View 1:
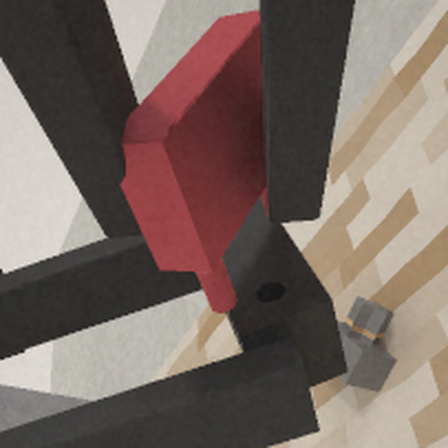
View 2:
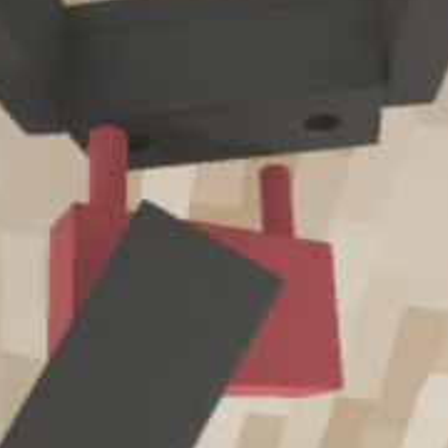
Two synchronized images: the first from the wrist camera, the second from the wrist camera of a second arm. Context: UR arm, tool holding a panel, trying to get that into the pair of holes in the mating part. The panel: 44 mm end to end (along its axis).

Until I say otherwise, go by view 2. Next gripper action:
Roll the panel 40° counterclockwise, as seen from its back end. Move the panel 5.7 mm right and 0.9 mm towards the camera. Then slide it straight in.
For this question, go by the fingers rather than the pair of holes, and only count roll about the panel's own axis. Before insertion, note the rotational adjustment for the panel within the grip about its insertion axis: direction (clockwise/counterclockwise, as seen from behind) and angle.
Counterclockwise, 25°
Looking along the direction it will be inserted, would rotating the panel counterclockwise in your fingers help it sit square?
Yes
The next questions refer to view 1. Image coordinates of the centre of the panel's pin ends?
[253, 256]
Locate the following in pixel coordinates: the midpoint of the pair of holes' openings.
[249, 253]
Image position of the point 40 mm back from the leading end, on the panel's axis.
[199, 88]
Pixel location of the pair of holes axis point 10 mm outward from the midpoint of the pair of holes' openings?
[238, 218]
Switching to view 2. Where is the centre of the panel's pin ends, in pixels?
[196, 152]
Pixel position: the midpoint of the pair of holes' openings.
[227, 135]
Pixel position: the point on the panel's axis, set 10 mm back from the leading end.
[198, 203]
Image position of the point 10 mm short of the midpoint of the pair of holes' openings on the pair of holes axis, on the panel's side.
[230, 186]
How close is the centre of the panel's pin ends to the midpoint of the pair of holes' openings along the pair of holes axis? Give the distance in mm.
2.7 mm
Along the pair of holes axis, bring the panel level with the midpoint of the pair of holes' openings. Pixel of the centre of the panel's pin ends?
[196, 138]
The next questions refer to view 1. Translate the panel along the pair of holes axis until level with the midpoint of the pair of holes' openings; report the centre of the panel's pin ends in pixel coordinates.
[256, 265]
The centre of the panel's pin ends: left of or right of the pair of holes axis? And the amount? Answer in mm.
Right, 0.6 mm
